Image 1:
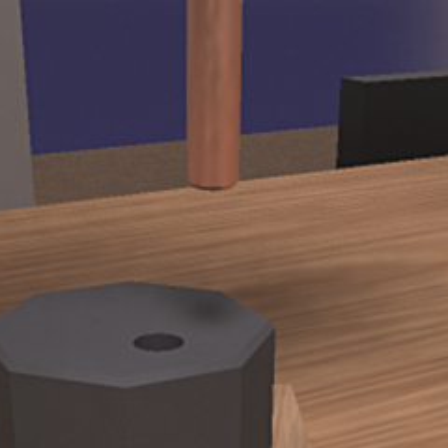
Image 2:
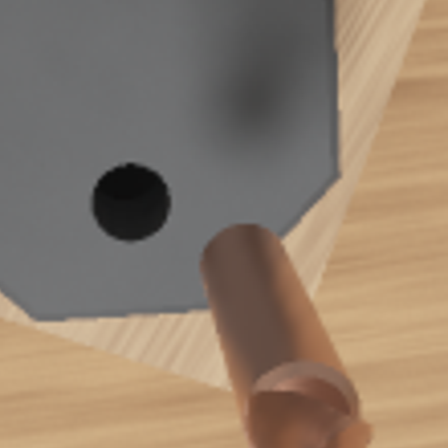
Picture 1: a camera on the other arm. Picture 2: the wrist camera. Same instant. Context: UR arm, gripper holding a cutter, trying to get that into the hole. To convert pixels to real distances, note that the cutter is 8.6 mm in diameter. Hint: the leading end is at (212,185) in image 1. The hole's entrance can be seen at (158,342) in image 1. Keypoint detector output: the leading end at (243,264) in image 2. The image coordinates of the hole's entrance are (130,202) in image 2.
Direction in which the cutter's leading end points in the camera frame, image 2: [-0.08, -0.24, 0.97]

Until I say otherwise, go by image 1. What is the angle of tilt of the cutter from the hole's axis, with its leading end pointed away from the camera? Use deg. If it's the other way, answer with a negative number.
1
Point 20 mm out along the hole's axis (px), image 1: (156,229)
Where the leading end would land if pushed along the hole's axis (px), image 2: (219,207)

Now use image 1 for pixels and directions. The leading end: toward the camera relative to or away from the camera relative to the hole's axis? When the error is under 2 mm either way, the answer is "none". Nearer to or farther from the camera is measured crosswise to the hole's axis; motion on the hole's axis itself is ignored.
Away
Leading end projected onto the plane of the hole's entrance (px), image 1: (212,336)
